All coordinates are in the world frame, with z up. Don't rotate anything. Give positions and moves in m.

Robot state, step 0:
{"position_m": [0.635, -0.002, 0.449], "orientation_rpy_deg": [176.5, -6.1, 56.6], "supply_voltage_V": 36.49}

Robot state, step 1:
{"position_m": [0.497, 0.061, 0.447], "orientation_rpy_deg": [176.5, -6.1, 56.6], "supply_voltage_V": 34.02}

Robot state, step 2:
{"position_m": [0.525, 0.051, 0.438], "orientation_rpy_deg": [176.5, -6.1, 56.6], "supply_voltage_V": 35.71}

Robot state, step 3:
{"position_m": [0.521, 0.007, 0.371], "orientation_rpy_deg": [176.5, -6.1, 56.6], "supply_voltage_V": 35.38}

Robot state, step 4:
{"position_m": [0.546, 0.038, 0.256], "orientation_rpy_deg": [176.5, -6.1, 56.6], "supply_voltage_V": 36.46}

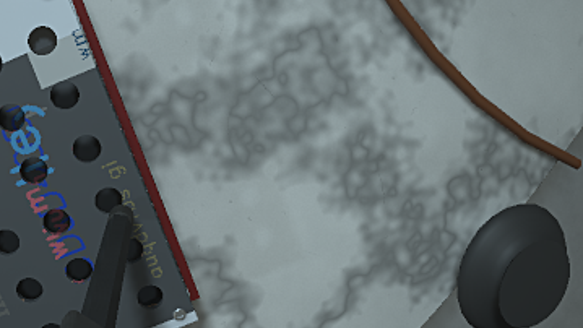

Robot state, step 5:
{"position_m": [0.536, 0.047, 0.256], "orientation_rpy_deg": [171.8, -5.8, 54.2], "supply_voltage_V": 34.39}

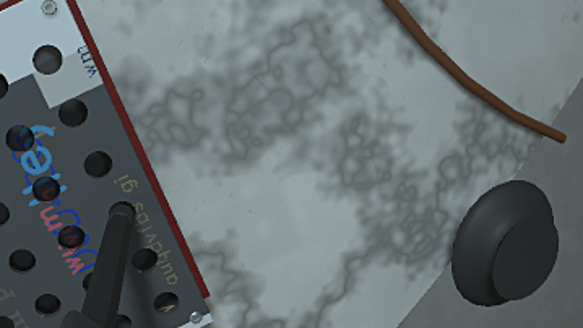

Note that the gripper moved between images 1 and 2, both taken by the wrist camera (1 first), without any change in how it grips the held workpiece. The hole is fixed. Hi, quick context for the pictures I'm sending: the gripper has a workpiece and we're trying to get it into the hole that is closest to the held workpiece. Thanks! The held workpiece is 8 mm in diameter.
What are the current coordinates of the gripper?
[0.536, 0.047, 0.256]

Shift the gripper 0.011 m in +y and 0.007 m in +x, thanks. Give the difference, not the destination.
[0.007, 0.011, 0.000]

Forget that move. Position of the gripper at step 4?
[0.546, 0.038, 0.256]
